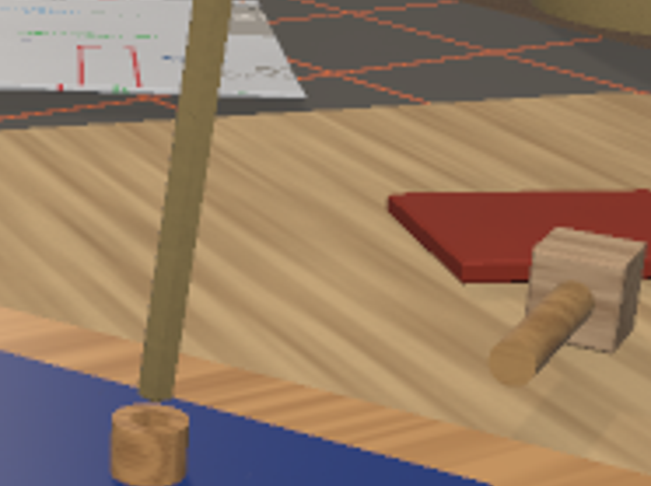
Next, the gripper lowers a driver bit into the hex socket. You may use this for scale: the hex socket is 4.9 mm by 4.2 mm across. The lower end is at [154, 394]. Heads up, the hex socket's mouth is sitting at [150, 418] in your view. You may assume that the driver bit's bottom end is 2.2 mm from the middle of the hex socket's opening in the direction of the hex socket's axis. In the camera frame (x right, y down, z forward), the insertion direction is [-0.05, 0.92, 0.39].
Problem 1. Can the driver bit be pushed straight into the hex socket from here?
Not yet. Tilt the driver bit's tail end 5° to the left and 6° away from the viewer, pivoting on its lower end. Shift the driver bit 1.7 mm toward the viewer. Then push it straight in.
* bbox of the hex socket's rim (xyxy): [130, 410, 170, 427]
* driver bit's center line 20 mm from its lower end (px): [179, 224]
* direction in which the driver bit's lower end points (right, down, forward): [-0.13, 0.86, 0.49]
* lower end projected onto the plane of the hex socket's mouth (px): [153, 412]
